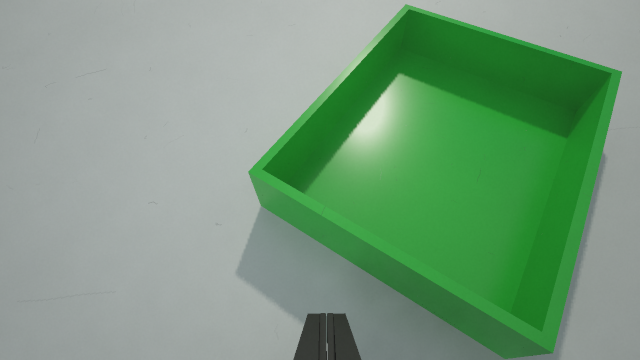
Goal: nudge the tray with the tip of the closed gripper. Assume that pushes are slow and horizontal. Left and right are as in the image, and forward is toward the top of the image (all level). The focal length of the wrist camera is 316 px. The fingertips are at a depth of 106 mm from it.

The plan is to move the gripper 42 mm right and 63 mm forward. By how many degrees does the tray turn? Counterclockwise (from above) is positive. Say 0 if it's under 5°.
0
